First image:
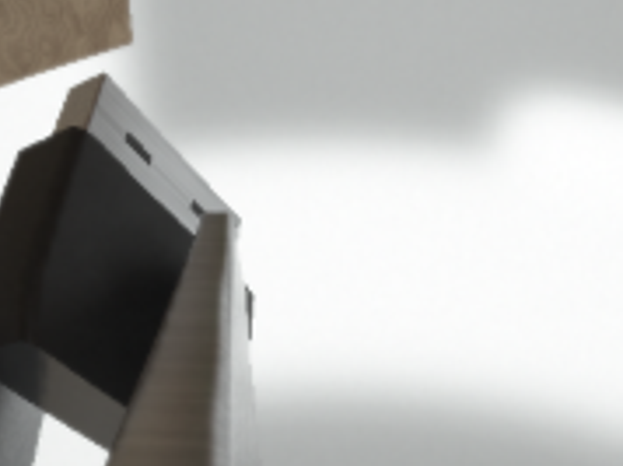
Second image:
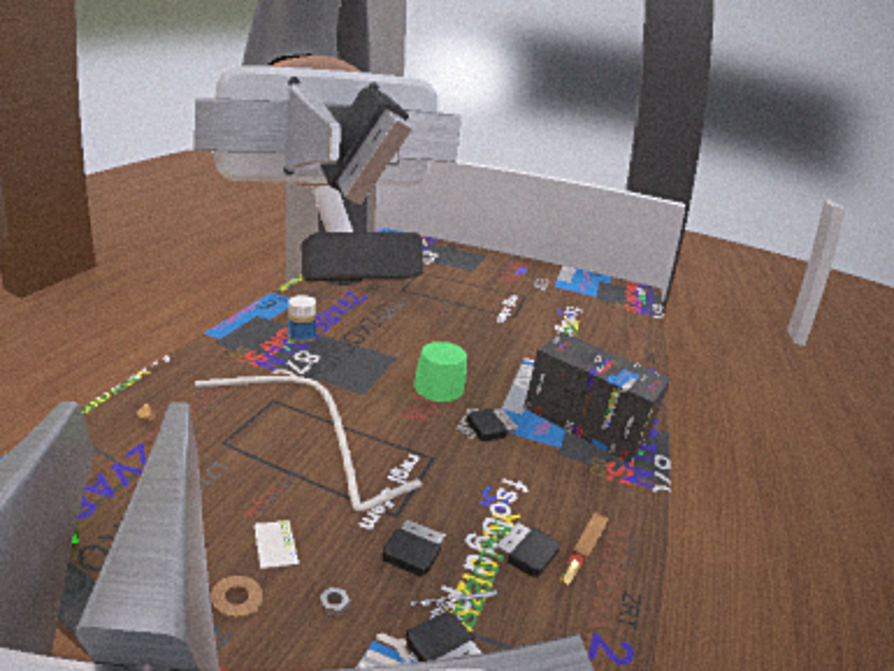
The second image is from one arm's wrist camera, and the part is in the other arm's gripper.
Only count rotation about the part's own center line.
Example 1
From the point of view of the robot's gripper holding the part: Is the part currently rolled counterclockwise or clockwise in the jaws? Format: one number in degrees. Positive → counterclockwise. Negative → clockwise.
26

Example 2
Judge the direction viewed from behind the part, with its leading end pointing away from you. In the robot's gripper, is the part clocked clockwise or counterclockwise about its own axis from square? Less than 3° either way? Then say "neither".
counterclockwise

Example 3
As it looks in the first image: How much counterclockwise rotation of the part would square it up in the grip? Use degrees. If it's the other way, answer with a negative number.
-26

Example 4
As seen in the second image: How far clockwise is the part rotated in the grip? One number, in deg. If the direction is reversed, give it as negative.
26
